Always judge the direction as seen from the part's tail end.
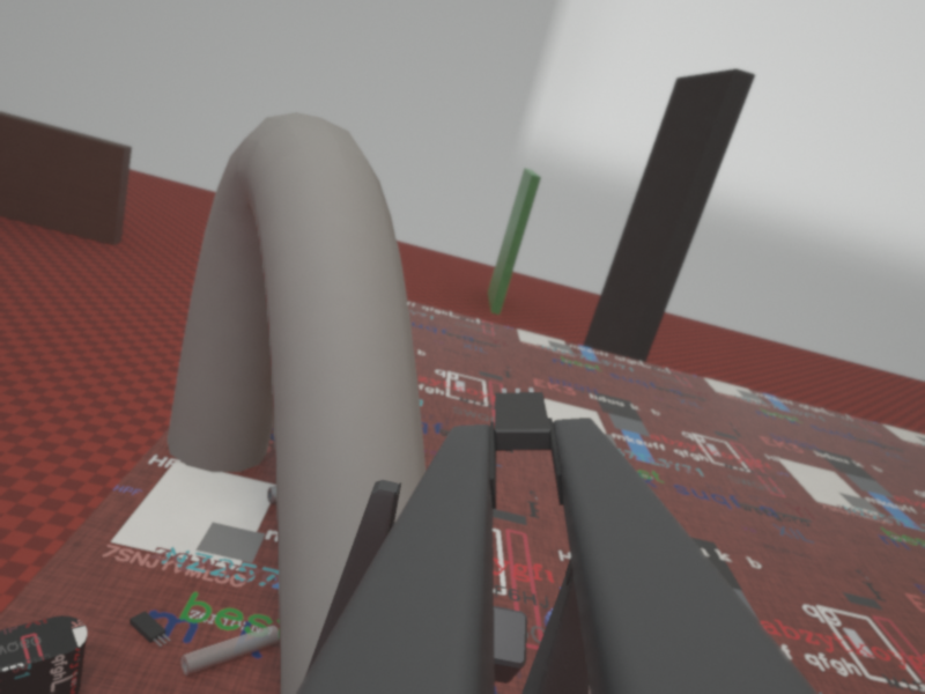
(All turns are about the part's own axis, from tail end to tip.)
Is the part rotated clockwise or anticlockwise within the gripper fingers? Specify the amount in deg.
4 degrees clockwise
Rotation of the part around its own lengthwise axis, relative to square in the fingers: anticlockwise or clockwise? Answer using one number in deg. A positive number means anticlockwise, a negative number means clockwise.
-4
